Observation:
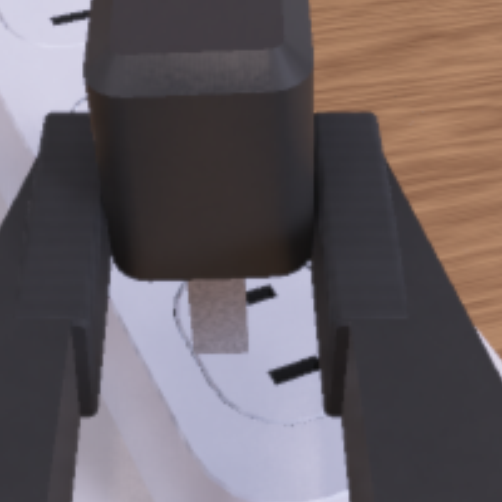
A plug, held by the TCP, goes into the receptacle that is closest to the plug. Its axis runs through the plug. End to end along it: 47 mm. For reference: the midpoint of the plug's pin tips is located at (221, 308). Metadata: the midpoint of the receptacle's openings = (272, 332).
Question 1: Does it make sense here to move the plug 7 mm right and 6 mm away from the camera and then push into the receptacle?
Not yet. Tilt the plug's top 8.0° right, pivoting on its tip. Twist it 26.0° counterclockwise, as seen from its top. Then make that move, and guide it straight in.
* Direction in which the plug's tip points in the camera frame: [0.05, 0.72, 0.69]
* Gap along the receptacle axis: 11 mm
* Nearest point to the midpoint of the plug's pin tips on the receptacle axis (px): (283, 278)
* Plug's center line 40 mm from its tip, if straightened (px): (260, 41)
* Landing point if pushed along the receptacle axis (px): (213, 362)
